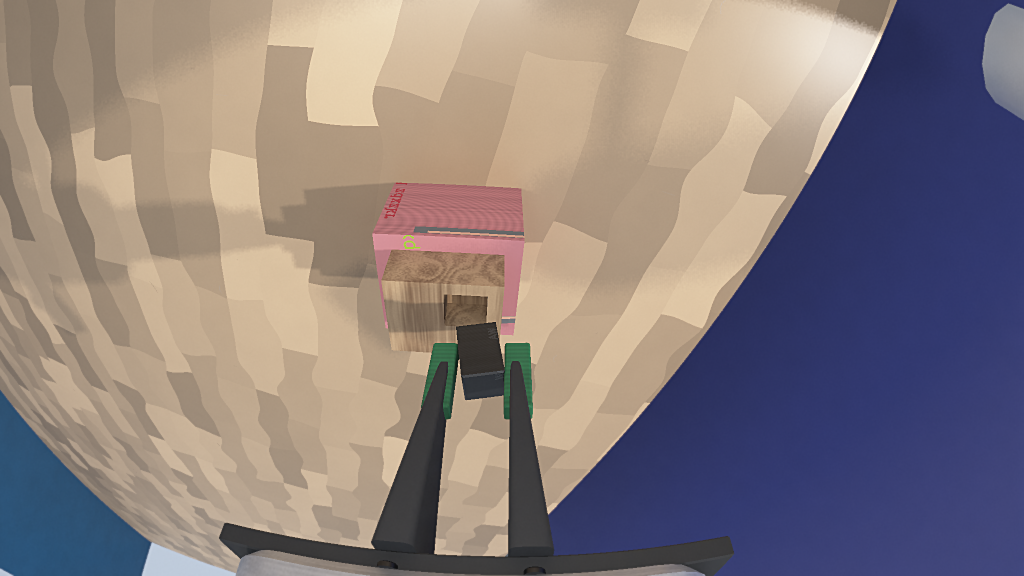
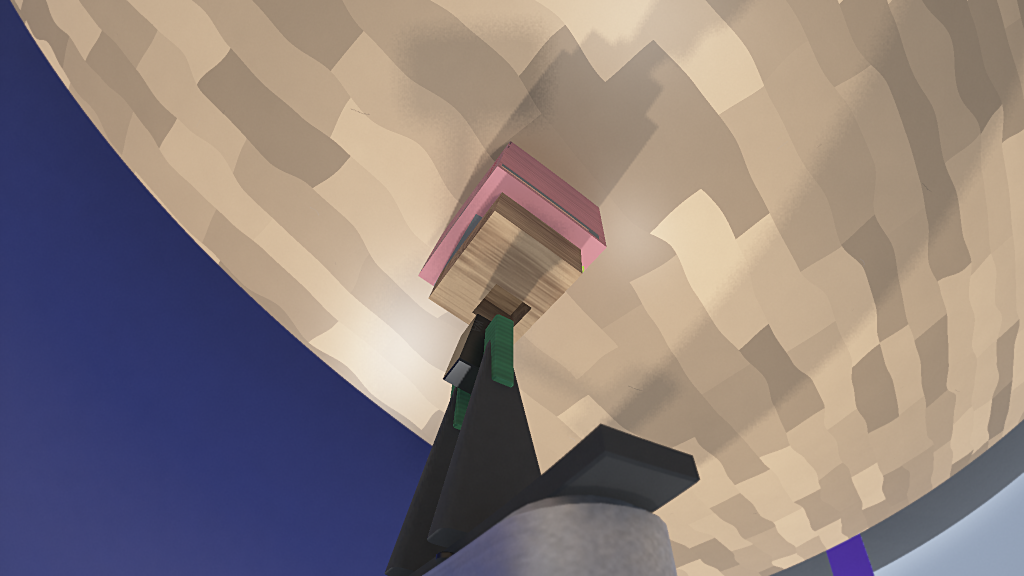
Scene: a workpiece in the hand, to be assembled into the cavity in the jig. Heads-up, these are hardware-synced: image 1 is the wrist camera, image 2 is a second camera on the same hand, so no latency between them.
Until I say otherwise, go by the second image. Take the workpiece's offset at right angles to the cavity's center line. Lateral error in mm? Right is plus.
-3.8 mm
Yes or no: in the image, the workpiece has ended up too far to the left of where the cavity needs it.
Yes
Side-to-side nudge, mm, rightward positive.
3.8 mm
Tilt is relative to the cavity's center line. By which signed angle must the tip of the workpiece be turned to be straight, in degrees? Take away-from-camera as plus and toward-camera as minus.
+7°
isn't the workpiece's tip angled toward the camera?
yes
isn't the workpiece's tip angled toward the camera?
yes
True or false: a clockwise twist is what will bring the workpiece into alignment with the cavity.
True
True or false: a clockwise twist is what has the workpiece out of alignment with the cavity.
False
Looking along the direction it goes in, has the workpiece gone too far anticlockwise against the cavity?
Yes
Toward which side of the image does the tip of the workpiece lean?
Right
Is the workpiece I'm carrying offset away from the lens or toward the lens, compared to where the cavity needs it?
It's offset away from the lens.
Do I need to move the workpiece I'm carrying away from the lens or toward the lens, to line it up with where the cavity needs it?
I need to move it toward the lens.
